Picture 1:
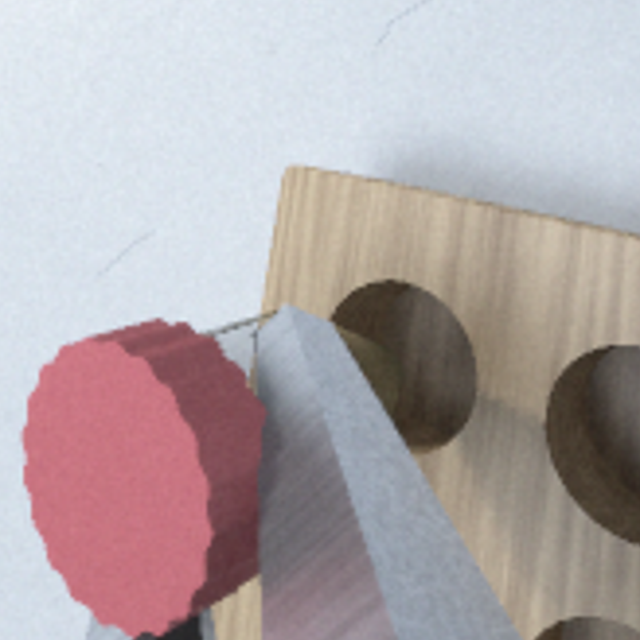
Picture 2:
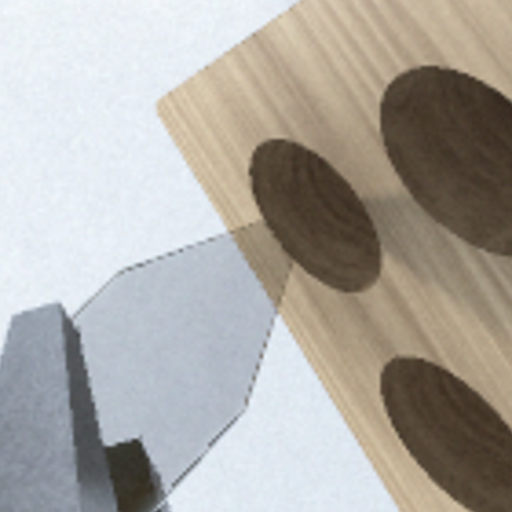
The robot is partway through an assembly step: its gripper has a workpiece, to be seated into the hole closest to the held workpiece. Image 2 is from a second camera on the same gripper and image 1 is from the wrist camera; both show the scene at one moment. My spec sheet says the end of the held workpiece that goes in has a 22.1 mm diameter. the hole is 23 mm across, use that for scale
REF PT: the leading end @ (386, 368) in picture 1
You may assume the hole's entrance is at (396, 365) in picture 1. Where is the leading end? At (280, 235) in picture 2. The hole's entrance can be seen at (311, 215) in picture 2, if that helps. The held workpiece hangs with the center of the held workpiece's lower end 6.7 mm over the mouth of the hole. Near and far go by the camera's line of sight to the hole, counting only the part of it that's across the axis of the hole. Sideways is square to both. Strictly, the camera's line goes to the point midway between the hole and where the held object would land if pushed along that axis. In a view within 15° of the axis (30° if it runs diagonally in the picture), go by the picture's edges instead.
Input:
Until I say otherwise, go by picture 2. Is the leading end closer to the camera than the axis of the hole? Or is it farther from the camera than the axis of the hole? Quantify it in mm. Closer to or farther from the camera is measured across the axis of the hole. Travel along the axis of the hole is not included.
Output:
Closer, 1 mm

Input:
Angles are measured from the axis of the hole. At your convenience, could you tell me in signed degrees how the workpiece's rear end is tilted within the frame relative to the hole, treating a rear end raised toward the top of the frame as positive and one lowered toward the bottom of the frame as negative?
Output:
-9°

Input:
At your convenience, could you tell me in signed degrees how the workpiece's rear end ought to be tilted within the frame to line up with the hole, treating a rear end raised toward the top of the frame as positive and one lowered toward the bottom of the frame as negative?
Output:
+9°

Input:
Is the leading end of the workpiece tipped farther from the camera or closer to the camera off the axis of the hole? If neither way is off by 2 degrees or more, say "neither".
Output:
Closer

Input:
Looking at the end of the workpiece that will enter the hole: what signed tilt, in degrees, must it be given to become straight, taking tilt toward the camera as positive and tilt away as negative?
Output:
-10°

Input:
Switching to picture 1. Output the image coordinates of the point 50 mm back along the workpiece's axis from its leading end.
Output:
(132, 471)

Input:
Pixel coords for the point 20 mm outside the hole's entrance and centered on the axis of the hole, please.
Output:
(339, 376)

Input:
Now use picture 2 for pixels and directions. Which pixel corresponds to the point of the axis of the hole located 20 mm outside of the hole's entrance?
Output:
(205, 290)

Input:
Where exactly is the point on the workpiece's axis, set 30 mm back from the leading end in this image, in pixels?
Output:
(122, 398)

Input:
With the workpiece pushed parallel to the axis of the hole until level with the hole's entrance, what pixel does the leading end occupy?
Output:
(314, 211)

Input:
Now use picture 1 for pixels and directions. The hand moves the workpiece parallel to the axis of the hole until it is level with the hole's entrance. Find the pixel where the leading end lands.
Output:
(404, 365)

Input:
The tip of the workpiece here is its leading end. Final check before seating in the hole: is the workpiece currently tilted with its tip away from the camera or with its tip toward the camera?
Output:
It is tilted with its tip 13° toward the camera.

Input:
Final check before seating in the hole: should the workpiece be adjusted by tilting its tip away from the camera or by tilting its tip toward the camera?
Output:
It should be adjusted by tilting its tip 13° away from the camera.
